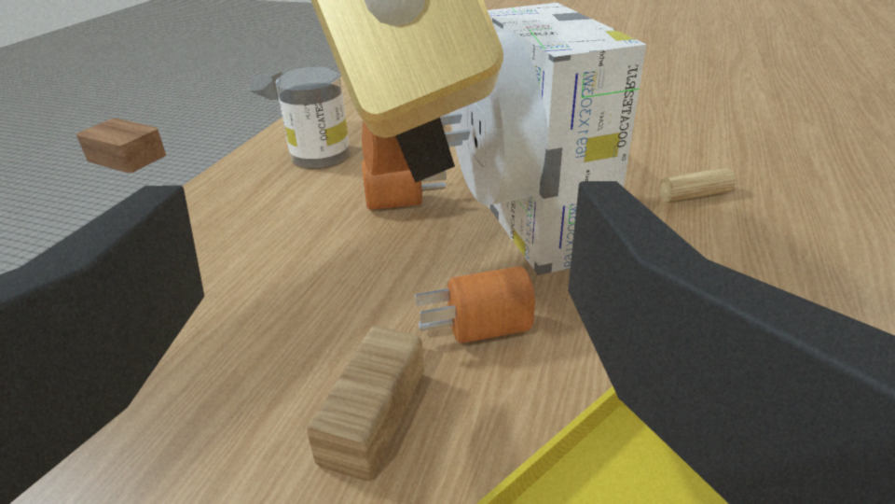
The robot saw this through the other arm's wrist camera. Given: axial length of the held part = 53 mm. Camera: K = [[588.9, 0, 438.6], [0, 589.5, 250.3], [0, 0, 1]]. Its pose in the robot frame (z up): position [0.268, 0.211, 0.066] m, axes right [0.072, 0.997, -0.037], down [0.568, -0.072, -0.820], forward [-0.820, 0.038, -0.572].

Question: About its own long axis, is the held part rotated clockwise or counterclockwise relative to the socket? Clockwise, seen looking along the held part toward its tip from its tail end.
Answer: Clockwise
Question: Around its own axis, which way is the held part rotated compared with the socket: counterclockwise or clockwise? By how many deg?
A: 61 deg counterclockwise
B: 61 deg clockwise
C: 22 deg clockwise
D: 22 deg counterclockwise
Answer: C
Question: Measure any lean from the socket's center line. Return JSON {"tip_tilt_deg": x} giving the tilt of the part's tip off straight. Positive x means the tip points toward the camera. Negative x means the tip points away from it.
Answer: {"tip_tilt_deg": -5}
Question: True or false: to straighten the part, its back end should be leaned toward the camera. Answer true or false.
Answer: false
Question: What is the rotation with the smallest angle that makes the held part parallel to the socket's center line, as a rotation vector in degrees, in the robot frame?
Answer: [3, 1, -4]
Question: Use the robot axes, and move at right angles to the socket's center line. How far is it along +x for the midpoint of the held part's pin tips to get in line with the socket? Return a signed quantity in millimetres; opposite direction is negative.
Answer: 4.5
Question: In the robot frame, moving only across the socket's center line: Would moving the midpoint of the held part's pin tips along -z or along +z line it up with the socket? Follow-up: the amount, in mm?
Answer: +z, 1.6 mm
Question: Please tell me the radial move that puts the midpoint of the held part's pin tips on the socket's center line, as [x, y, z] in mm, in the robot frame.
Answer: [4.5, 1.0, 1.6]
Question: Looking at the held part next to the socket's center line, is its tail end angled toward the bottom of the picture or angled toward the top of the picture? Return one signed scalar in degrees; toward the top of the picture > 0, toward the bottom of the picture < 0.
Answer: 1
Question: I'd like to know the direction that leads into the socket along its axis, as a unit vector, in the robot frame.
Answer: [-0.21, 0.98, 0.00]
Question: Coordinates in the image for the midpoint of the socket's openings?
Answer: (476, 132)
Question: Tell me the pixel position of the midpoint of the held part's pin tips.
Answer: (463, 133)
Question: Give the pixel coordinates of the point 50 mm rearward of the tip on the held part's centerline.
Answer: (373, 145)
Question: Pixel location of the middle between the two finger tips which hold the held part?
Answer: (423, 148)
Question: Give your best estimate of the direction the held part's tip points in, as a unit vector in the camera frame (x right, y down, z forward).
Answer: [0.94, -0.19, 0.29]
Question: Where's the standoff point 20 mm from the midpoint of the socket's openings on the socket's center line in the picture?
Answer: (439, 137)
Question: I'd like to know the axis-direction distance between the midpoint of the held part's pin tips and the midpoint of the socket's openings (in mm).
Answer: 5.4 mm
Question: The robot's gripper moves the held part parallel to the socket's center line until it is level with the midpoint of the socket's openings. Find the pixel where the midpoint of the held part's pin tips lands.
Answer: (473, 131)
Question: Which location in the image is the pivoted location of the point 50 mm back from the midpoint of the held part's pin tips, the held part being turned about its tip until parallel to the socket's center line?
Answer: (372, 147)
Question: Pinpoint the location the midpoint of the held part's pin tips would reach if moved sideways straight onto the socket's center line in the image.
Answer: (466, 133)
